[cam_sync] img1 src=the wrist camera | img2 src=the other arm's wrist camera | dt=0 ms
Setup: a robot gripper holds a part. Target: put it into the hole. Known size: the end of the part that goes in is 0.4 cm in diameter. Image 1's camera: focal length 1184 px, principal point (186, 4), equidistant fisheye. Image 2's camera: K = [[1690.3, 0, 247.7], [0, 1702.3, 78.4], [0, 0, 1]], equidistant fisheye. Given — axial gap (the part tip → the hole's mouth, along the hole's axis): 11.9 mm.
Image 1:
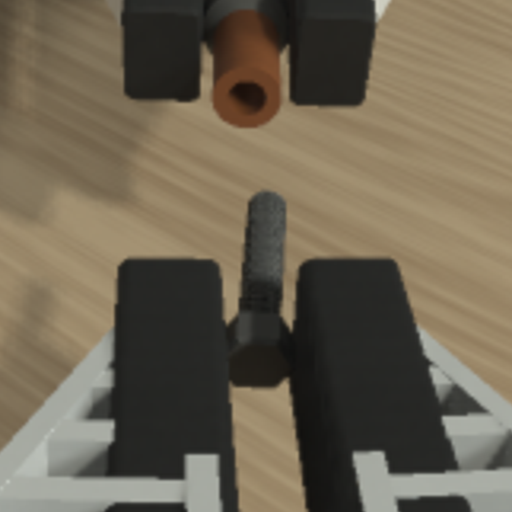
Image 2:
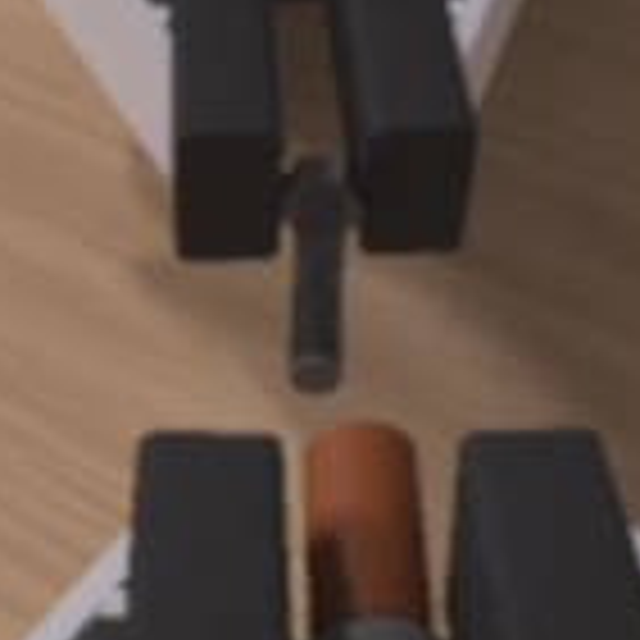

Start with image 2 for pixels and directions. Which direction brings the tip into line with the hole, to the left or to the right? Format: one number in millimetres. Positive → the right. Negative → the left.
2.7
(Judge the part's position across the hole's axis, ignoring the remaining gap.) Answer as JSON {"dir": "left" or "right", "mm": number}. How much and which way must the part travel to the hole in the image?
{"dir": "right", "mm": 2.7}
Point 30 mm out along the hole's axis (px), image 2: (338, 152)
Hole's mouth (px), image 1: (246, 98)
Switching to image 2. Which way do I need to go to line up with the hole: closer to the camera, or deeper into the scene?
Closer to the camera.
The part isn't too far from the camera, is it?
Yes, it is.
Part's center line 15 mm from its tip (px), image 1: (260, 307)
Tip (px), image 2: (314, 378)
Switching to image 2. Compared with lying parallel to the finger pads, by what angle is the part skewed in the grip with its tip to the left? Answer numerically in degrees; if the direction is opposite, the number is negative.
6
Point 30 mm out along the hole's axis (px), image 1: (248, 271)
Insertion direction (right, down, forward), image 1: [0.04, -0.42, 0.91]
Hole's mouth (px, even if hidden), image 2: (359, 458)
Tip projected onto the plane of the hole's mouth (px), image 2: (320, 511)
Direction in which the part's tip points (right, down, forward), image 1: [0.10, -0.47, 0.88]
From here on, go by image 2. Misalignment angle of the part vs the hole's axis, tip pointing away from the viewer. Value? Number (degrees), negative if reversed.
-4
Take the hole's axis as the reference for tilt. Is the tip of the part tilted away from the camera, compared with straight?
No
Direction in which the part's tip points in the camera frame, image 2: [-0.05, 0.56, -0.83]
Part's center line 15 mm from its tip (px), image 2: (318, 243)
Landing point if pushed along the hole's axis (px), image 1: (265, 143)
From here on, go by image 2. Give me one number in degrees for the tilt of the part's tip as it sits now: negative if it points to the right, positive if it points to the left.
+3°
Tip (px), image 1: (267, 205)
